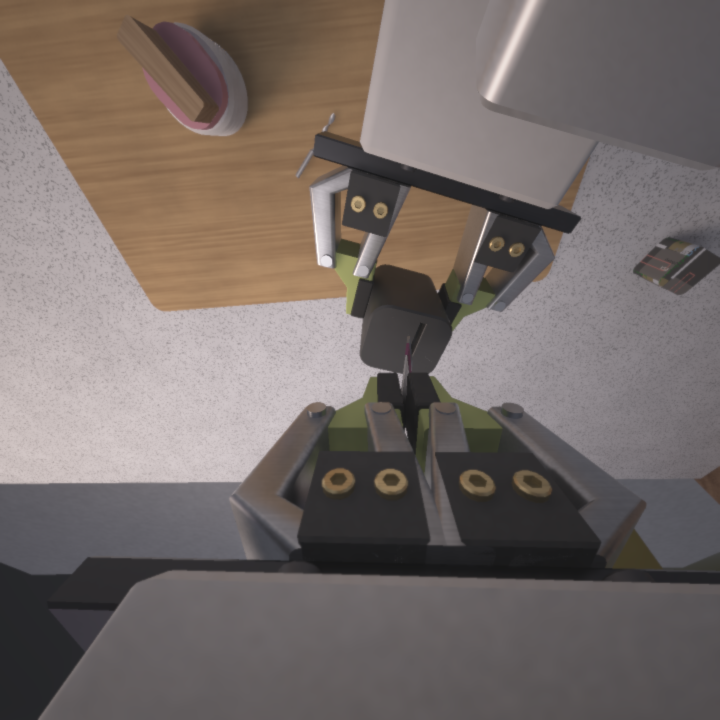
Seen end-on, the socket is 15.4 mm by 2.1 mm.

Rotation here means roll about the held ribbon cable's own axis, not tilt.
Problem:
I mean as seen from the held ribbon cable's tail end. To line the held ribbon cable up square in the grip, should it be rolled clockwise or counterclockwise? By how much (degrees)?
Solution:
Clockwise, 9 degrees
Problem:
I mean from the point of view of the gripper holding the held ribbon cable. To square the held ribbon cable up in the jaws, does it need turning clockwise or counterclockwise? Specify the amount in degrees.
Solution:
Clockwise, 9 degrees
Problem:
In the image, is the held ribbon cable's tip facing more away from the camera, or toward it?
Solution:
Away
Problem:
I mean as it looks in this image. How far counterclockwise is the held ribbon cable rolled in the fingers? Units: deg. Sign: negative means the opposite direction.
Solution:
9
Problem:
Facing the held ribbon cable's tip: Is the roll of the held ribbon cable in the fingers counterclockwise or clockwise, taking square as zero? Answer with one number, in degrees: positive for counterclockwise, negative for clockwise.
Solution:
-9
